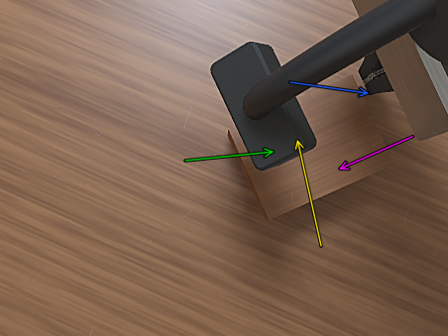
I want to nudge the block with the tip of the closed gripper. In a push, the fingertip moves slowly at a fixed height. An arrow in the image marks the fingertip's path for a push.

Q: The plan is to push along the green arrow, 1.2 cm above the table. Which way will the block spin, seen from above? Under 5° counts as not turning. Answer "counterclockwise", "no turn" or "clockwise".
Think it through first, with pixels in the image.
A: The push goes from [185, 160] to [272, 151].
In the image, it goes mostly right.
The center of mass is at [307, 149].
The push's line passes through the center of mass.
Pushing right, through the center of mass, slides it with almost no turn.
Answer: no turn
